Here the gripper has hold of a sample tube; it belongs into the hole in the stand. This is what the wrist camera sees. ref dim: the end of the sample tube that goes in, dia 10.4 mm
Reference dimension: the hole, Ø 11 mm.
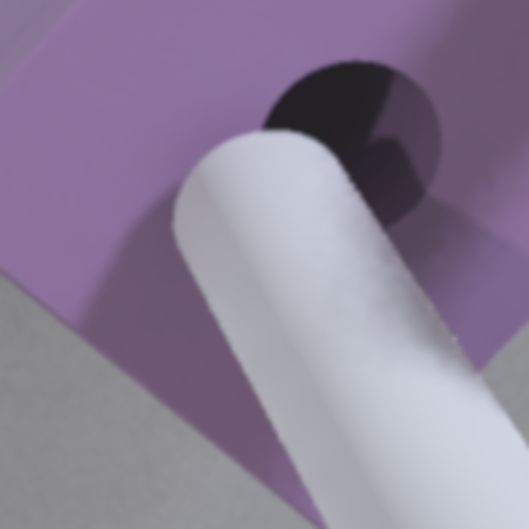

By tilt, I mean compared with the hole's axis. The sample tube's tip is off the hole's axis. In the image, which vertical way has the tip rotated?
Up
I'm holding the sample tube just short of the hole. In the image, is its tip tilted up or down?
Up
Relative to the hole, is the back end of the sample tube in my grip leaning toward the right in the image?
Yes
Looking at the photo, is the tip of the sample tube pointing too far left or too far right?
It's pointing too far left.
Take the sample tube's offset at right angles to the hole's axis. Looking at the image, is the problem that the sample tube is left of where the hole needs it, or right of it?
It's left of it.
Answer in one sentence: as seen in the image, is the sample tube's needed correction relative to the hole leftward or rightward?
Its needed correction is rightward.
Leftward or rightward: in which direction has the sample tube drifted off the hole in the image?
Leftward
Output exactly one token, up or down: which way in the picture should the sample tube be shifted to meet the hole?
up
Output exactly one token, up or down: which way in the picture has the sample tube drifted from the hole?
down
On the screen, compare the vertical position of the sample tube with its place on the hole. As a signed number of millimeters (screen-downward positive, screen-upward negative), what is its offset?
+2.8 mm
